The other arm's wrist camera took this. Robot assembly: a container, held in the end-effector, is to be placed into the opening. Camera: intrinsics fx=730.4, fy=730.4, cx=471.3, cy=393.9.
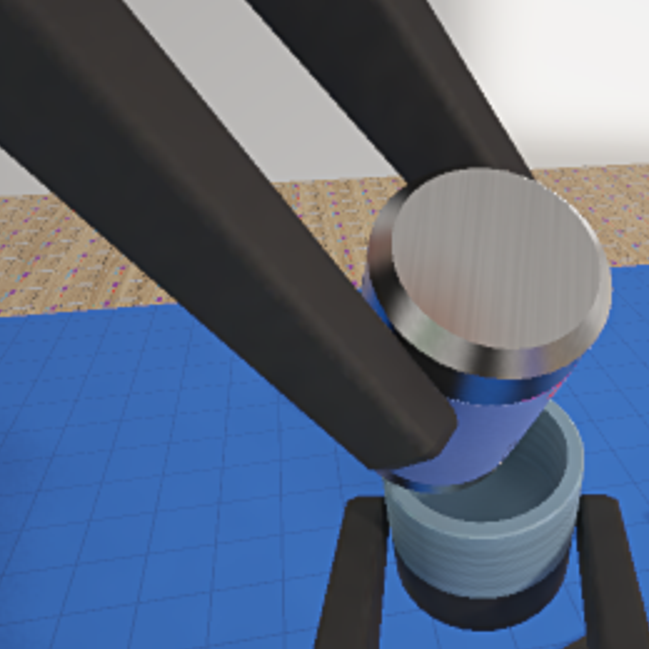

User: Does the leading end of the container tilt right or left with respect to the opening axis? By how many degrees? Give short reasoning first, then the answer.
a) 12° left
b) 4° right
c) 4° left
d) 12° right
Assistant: Leading end at (429, 415)
30 mm back along its center line: (476, 306)
If it were straight, that would be at (415, 235)
The difference has a component of 58.4 px right
At about 9.27 px/mm, that's 58.4 / 9.27 = 6.3 mm
Its back end leans asin(6.3 / 30) = 12° that way, so its leading end points left
Final answer: a
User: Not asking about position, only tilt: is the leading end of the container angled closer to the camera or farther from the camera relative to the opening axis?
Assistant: farther
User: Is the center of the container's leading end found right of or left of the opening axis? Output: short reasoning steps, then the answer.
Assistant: Leading end at (429, 415), opening at (481, 449)
Gap along the axis ≈ 10.4 mm
Pushed straight in, it lands at (433, 461)
Its miss has a component of 49.0 px left
Scale that way ≈ 6.56 px/mm
Offset = 49.0 / 6.56 = 7.5 mm
Final answer: left
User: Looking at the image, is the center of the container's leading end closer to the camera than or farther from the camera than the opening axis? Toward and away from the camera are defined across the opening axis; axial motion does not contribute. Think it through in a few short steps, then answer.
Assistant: Leading end at (429, 415), opening at (481, 449)
Gap along the axis ≈ 10.4 mm
Pushed straight in, it lands at (433, 461)
Its miss has a component of 9.8 px closer to the camera
Scale that way ≈ 5.13 px/mm
Offset = 9.8 / 5.13 = 1.9 mm
Final answer: closer
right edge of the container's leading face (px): (498, 418)
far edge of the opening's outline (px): (477, 388)
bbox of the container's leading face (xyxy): [358, 352, 498, 483]
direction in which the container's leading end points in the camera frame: [-0.21, 0.41, 0.89]
